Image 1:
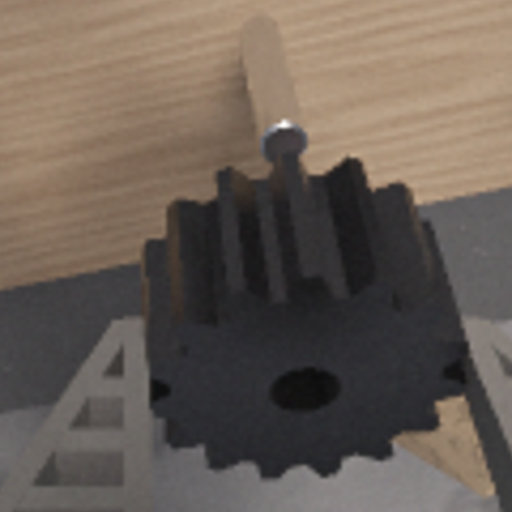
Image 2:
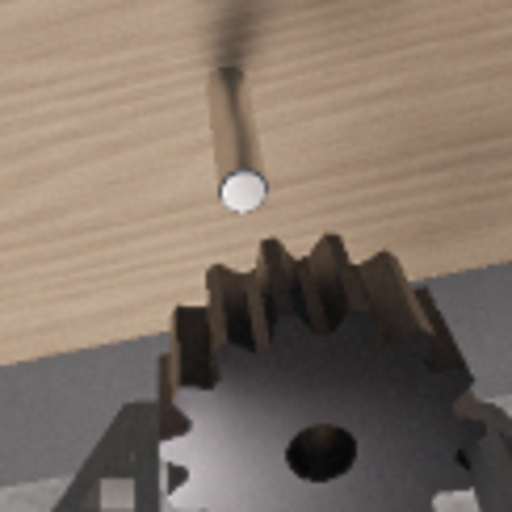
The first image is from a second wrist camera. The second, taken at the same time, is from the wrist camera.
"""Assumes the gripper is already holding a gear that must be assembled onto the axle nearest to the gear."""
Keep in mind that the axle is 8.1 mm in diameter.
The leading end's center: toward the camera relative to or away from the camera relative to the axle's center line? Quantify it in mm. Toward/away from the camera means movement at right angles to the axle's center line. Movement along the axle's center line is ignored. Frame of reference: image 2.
Away, 5.8 mm

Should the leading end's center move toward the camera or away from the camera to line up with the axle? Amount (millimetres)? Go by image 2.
Toward, 5.8 mm

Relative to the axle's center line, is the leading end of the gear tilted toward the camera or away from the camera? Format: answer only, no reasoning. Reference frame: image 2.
Away

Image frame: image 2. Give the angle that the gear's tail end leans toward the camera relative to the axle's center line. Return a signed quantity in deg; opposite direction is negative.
7
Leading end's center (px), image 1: [285, 268]
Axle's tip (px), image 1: [284, 145]
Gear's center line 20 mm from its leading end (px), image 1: [304, 386]
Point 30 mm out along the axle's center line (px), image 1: [308, 254]
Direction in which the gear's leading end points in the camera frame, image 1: [-0.01, -0.75, 0.66]
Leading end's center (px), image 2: [300, 365]
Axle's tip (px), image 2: [243, 192]
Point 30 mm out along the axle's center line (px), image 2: [260, 296]
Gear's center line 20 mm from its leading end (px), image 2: [320, 450]
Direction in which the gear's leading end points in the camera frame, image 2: [0.01, -0.56, 0.83]
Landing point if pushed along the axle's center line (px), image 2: [271, 218]
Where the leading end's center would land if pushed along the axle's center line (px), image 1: [256, 120]
